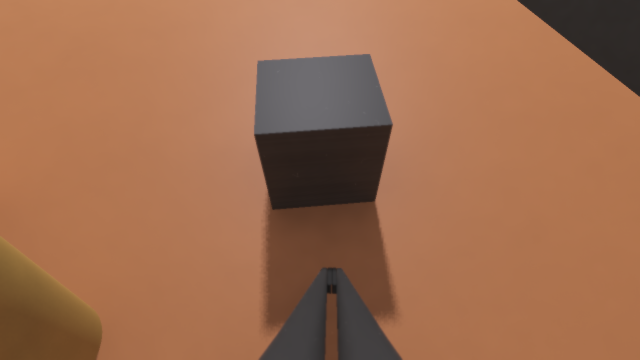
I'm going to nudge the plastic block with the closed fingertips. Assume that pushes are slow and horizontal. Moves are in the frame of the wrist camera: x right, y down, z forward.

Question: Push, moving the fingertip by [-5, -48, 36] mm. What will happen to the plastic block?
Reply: It slides along with almost no turn.

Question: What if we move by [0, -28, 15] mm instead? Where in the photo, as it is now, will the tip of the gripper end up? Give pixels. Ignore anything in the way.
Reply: [330, 208]
